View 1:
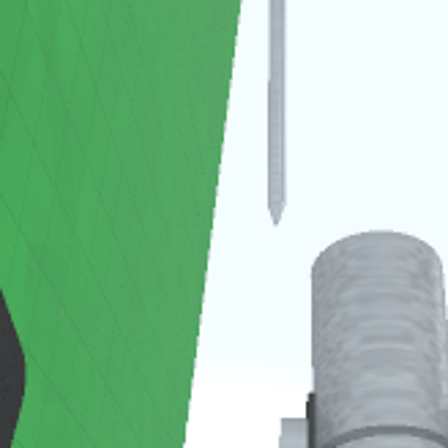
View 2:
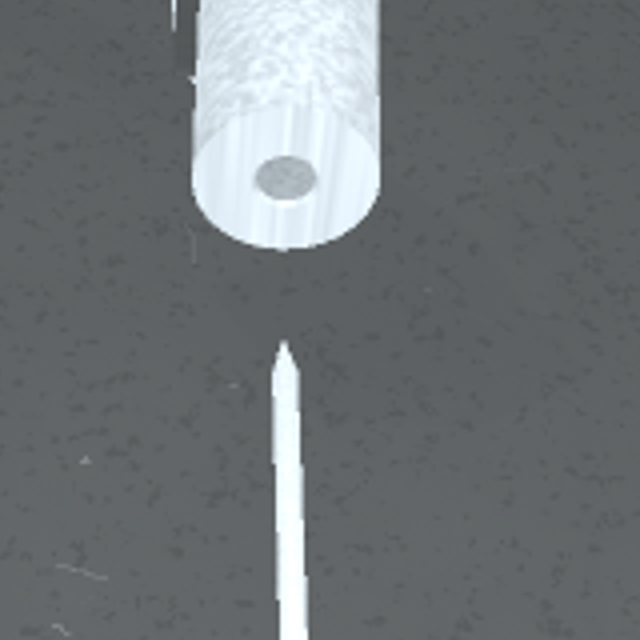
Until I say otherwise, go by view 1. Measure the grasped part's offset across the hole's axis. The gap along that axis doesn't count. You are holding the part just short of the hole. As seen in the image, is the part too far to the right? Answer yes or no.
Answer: No

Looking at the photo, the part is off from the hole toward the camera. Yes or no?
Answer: Yes

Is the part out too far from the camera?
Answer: No

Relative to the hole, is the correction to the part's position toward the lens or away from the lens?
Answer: Away from the lens

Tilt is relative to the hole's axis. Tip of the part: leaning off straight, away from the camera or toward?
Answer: Away
